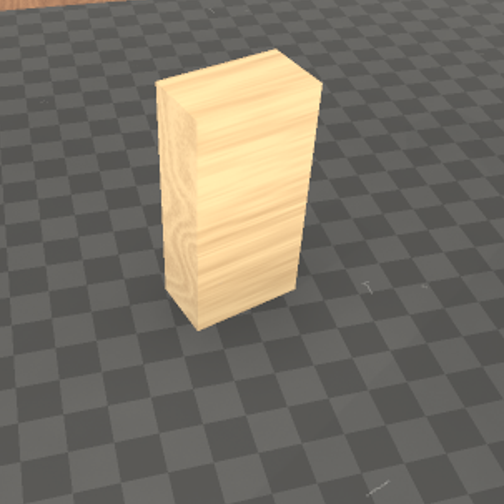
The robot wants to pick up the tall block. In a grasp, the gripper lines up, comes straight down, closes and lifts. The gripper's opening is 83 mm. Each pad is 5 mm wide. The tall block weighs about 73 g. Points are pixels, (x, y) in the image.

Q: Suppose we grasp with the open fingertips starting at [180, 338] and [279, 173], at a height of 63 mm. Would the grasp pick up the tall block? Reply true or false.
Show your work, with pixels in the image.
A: Way in: a finger hits the tall block at [294, 92].
Answer: false
